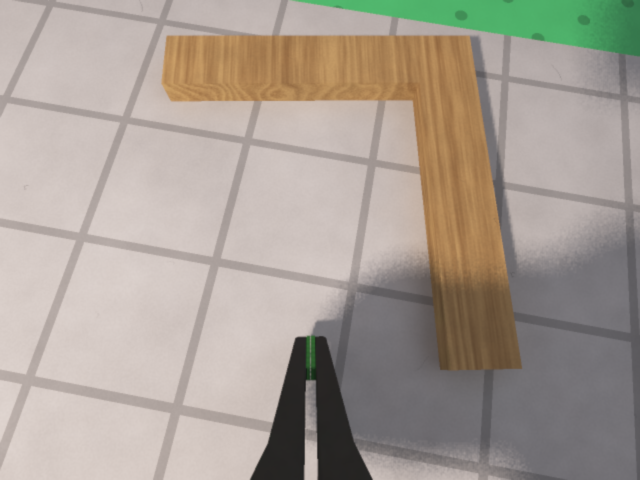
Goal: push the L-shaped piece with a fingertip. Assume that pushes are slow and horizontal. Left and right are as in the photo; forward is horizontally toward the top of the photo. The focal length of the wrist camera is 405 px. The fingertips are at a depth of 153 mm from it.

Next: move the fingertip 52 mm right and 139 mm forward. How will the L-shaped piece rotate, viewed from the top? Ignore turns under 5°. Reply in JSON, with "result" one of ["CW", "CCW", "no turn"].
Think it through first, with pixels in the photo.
The push goes from (310, 341) to (419, 43).
In the photo, it goes mostly up.
The center of mass is at (381, 133).
The push's line passes through the center of mass.
Pushing up, through the center of mass, slides it with almost no turn.
Answer: {"result": "no turn"}
